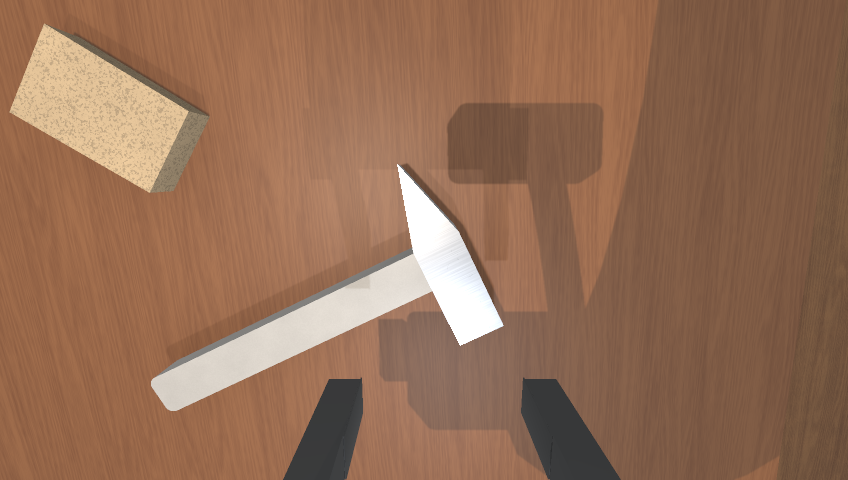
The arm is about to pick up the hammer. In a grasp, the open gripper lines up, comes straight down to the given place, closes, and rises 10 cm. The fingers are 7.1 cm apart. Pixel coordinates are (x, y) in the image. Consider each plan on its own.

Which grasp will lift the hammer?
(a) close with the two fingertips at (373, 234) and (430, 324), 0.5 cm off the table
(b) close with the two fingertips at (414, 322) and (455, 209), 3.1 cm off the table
(a)
